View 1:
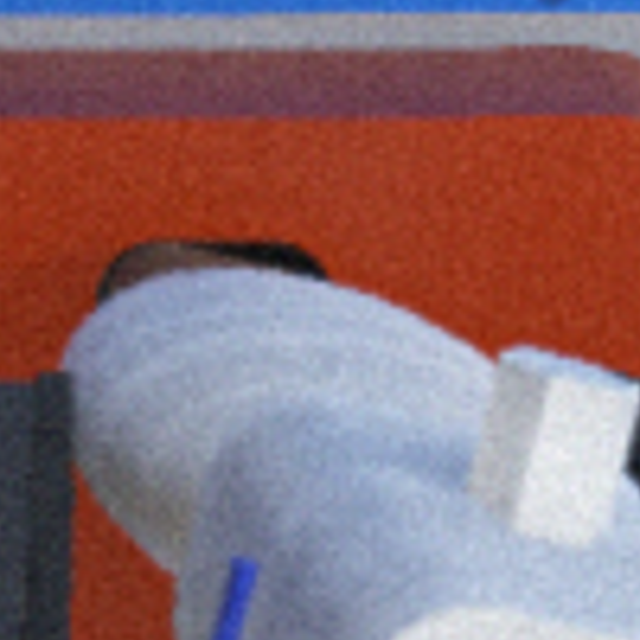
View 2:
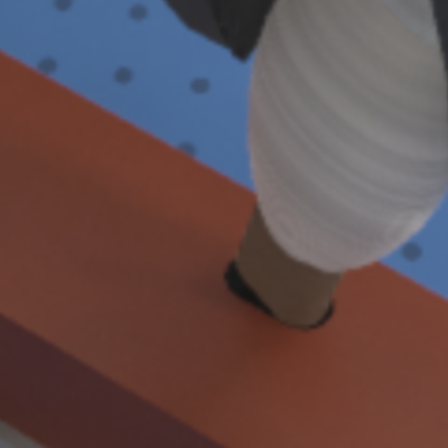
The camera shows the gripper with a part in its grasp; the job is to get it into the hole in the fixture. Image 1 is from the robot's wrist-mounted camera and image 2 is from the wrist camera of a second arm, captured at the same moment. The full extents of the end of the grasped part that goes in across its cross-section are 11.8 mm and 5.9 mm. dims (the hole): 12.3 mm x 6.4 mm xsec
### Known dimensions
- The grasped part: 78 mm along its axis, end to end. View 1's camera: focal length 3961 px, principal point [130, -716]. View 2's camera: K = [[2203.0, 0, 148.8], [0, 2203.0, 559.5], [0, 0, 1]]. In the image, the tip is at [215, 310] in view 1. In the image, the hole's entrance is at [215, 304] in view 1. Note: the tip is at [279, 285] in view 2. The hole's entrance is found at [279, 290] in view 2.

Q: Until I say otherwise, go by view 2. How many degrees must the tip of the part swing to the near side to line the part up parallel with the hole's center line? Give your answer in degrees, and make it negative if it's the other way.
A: 2

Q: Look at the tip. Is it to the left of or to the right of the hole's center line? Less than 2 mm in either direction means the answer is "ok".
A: ok

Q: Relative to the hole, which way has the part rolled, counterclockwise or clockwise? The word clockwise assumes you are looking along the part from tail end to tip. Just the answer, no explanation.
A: Clockwise

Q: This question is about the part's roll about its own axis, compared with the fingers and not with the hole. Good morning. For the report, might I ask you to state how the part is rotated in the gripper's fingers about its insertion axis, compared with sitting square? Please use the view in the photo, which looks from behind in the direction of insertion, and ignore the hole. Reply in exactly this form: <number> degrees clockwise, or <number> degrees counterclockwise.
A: 16 degrees clockwise

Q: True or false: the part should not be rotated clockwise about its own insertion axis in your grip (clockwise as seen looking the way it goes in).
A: True

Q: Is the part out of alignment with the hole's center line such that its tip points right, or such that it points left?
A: Left
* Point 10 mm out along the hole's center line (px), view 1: [217, 353]
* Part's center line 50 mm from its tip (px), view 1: [415, 579]
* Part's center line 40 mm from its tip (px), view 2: [385, 36]
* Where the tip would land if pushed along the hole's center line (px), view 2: [278, 291]
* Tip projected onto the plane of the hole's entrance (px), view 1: [215, 305]

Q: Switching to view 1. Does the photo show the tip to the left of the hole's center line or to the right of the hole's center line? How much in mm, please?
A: 0 mm
